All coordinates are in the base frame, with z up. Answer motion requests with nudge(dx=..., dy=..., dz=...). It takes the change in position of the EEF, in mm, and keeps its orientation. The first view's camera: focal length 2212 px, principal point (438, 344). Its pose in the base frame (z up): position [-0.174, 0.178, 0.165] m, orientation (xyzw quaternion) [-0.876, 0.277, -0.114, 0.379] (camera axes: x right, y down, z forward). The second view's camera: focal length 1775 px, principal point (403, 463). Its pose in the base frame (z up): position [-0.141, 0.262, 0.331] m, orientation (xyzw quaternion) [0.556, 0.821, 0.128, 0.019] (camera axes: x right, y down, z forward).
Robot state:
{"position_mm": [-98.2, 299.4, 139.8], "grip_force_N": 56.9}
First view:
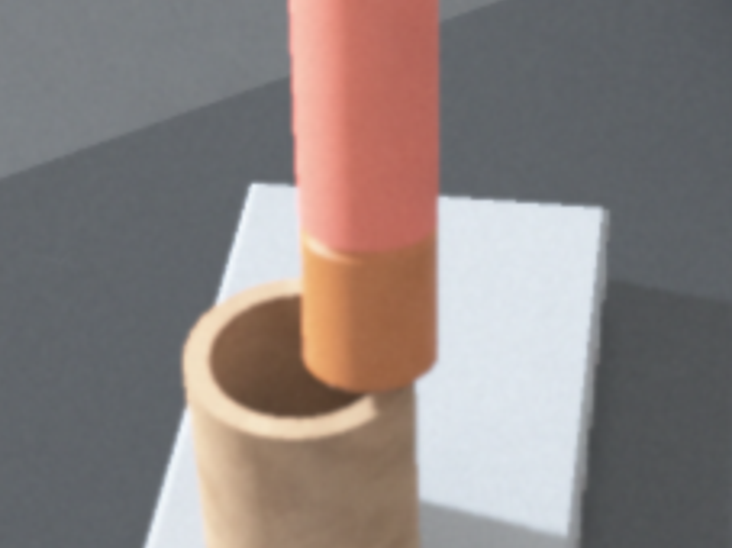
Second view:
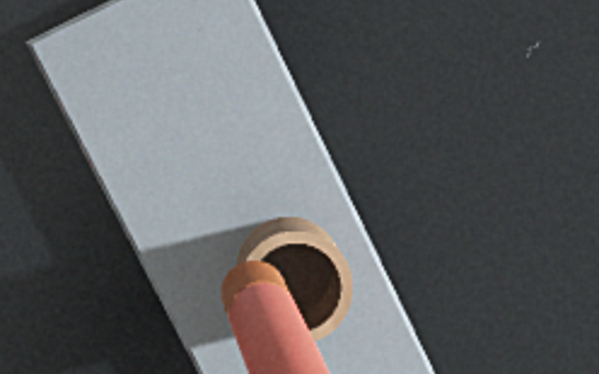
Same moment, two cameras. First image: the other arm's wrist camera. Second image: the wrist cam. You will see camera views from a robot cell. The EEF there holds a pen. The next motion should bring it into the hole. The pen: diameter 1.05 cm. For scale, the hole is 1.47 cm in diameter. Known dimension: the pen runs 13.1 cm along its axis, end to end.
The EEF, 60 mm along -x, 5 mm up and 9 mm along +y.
nudge(dx=-60.0, dy=9.0, dz=5.0)

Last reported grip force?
56.9 N
